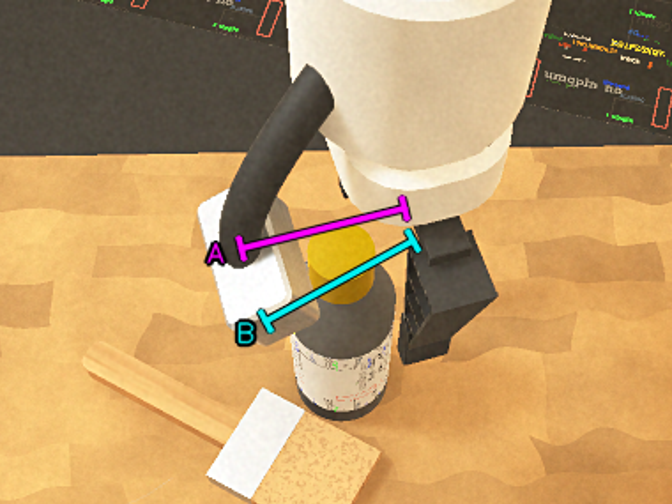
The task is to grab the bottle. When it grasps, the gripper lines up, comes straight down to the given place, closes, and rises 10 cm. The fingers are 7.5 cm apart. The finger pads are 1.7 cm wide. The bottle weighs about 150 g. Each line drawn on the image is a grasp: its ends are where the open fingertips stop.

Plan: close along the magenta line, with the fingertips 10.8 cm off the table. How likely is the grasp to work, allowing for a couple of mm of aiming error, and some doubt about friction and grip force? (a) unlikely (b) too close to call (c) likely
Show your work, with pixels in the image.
Open fingertips: (241, 248) and (404, 208)
Way in: clear.
Between the pads: nothing. They close 0.4 cm to the side of it.
Answer: a
